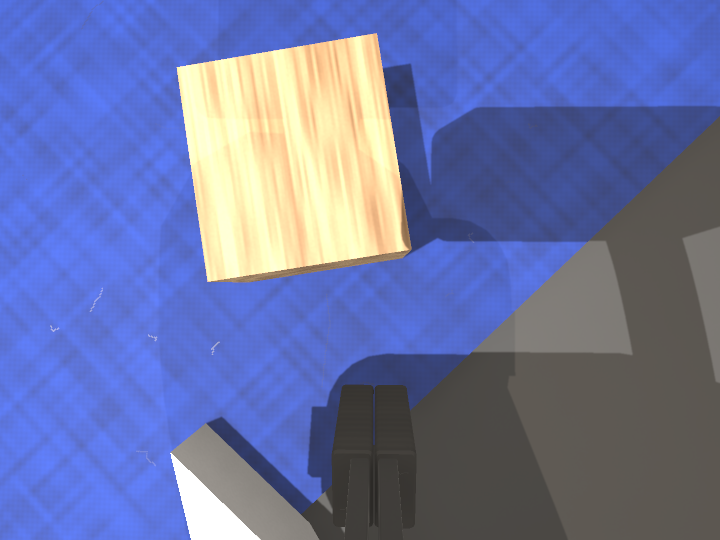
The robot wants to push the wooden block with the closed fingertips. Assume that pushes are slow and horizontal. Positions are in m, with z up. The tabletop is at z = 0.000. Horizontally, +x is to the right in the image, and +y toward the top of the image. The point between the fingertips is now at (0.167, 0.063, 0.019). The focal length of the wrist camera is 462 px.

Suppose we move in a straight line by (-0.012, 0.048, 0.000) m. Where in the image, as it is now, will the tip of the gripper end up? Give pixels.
(328, 238)

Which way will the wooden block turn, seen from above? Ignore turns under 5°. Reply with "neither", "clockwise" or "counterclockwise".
neither

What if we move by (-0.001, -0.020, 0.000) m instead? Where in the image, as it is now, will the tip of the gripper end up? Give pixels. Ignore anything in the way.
(369, 493)

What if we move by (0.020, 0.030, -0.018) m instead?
(439, 300)
